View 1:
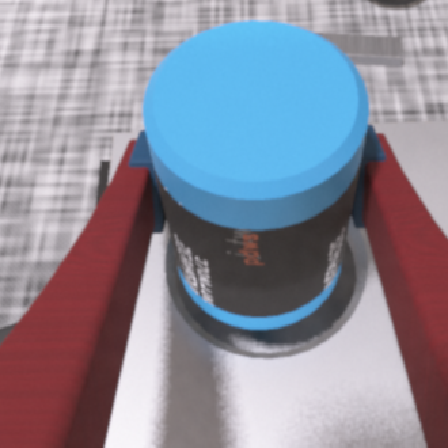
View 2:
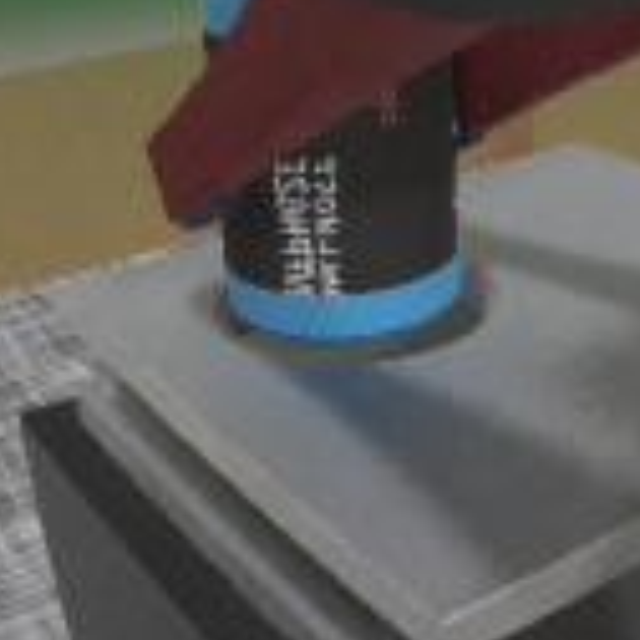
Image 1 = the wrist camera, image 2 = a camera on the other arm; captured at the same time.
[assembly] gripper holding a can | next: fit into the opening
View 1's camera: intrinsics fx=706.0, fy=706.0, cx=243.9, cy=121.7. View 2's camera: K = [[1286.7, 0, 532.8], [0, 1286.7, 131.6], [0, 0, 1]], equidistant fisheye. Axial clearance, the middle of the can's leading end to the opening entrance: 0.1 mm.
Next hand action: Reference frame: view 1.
It's lined up and straight, so push it straight in.
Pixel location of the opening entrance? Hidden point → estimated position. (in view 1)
(265, 257)
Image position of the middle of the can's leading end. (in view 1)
(259, 252)
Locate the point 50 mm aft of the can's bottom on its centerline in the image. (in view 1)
(256, 125)
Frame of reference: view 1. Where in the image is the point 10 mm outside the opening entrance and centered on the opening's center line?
(265, 237)
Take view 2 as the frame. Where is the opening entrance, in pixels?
(356, 297)
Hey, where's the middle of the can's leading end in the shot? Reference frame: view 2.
(345, 296)
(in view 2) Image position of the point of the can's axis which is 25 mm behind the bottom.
(334, 151)
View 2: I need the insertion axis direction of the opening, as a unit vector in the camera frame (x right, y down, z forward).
[0.01, 0.95, 0.30]
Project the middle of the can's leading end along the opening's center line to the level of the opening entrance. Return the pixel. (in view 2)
(345, 297)
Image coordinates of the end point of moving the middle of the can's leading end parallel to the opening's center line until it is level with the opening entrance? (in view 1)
(259, 253)
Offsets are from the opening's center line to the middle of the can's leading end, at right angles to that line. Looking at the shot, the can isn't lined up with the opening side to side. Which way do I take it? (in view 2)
Right
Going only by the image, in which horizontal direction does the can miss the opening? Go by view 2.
Leftward
